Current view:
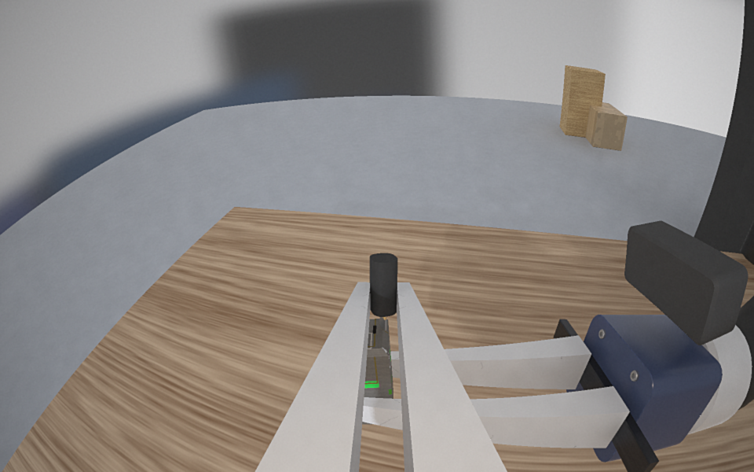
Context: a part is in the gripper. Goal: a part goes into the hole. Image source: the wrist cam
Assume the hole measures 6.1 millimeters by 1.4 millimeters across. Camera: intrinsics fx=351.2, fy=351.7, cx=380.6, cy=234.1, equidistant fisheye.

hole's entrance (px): (374,329)
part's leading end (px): (383,327)
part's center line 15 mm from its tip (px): (383,293)
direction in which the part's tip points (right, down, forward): [0.00, 0.96, 0.27]
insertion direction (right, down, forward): [0.07, 0.94, 0.32]
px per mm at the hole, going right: 2.6
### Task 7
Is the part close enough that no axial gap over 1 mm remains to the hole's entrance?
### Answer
yes
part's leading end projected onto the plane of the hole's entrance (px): (383,328)
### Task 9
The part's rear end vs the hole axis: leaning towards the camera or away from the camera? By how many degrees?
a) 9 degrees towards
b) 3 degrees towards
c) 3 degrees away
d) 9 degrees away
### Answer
c
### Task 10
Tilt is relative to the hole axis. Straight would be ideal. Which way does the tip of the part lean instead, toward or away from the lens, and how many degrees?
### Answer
Toward the lens, 3°
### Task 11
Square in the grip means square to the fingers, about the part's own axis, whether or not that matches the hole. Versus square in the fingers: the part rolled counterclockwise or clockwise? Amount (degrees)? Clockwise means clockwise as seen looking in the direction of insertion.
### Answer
Unclear from this view: probably between 11 degrees counterclockwise and 40 degrees counterclockwise. I'd look again from closer, or from another side.
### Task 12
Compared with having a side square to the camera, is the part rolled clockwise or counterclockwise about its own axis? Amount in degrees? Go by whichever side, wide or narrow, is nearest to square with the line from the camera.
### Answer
Unclear from this view: somewhere between 5 degrees clockwise and 25 degrees counterclockwise. I'd look again from closer, or from another side.
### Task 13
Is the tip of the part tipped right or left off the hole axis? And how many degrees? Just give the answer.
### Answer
5 degrees left
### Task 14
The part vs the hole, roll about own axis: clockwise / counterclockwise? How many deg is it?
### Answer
Unclear from this view: somewhere between 4 degrees counterclockwise and 33 degrees counterclockwise. I'd look again from closer, or from another side.
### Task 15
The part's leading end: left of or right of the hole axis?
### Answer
right
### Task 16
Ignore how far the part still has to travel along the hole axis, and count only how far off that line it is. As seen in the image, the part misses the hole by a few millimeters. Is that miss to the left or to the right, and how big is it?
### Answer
To the right, 3.3 mm
